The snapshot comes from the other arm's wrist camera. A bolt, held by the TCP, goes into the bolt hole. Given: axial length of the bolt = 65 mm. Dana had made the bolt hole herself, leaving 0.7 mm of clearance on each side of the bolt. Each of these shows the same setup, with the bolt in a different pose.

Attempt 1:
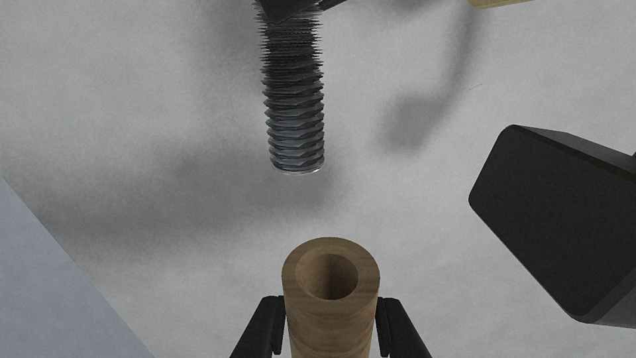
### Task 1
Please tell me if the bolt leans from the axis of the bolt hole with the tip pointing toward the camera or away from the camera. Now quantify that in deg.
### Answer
0°
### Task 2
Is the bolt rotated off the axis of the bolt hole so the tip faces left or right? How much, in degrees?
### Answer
0°
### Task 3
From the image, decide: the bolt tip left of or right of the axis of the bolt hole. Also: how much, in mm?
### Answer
9 mm left
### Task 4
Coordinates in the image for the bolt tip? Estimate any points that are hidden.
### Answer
(298, 164)
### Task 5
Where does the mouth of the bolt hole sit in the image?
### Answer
(330, 270)

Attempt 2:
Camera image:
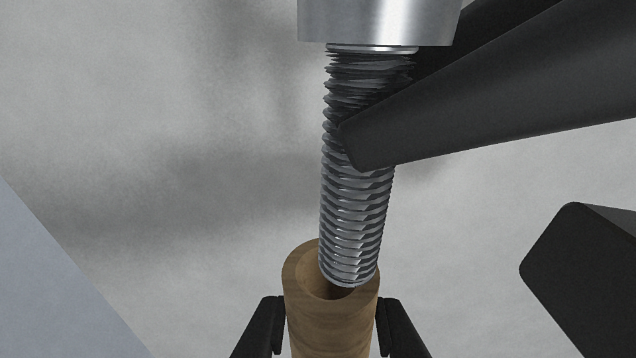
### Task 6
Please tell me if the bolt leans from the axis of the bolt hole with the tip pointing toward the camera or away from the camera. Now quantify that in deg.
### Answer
0°
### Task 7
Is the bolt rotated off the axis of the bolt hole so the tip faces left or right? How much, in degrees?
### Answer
2° left
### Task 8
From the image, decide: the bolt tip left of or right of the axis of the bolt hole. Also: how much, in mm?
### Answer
5 mm right
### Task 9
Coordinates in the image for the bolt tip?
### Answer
(346, 264)
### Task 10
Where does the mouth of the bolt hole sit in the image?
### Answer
(330, 270)

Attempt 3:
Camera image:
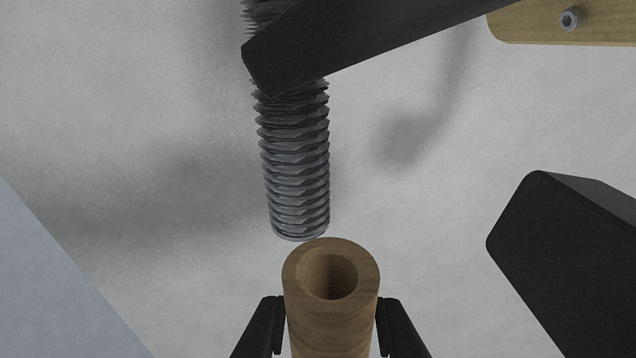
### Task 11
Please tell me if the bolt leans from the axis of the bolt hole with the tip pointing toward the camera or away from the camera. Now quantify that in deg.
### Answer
0°
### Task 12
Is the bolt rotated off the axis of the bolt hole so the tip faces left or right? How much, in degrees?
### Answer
1° right
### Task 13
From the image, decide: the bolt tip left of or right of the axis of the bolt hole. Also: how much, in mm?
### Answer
8 mm left
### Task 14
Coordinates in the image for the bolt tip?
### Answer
(300, 222)
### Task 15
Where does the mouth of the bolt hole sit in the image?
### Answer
(330, 270)
